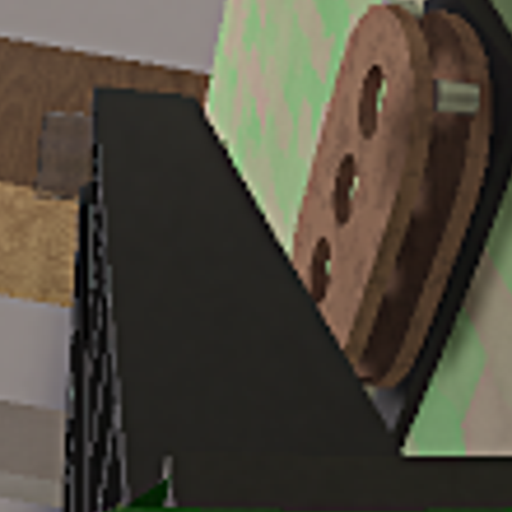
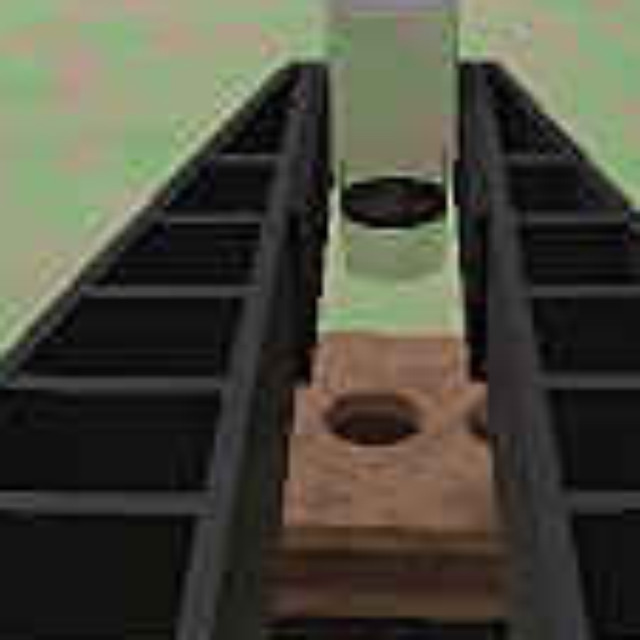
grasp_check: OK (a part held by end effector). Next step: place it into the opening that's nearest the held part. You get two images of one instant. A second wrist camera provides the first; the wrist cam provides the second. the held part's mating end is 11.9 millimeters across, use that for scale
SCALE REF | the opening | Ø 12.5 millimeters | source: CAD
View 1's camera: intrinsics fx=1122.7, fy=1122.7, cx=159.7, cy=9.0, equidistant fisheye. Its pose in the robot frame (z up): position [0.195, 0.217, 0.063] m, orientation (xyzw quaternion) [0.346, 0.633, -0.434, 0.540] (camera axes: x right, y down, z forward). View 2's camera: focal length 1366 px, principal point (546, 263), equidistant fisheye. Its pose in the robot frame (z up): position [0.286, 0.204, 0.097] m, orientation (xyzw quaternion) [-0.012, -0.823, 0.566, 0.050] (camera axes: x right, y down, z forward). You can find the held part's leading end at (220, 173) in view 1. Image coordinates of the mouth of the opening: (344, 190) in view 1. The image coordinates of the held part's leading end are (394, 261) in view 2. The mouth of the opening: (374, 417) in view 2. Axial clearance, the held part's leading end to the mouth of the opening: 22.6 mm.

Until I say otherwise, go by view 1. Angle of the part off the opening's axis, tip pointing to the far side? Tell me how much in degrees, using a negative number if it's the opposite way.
-4
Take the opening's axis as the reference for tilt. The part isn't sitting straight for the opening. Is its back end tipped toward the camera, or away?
Away
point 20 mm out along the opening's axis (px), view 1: (231, 177)
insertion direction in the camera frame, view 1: [0.98, 0.14, 0.13]
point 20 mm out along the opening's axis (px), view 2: (376, 271)
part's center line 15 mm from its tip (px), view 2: (393, 134)
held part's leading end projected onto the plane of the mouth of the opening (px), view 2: (390, 429)
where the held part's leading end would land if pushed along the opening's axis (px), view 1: (350, 187)
